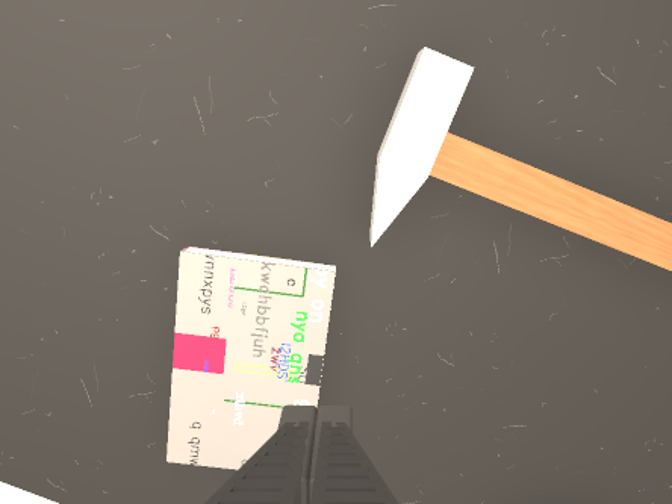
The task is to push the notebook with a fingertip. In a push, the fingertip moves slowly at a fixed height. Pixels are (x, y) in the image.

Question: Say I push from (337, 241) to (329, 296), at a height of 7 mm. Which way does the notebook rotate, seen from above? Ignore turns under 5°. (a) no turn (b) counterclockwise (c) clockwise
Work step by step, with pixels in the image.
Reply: In the image, it goes mostly down.
The center of mass is at (249, 366).
The push's line passes right of the center of mass.
Pushing down, right of the center of mass, turns it clockwise.
Answer: c
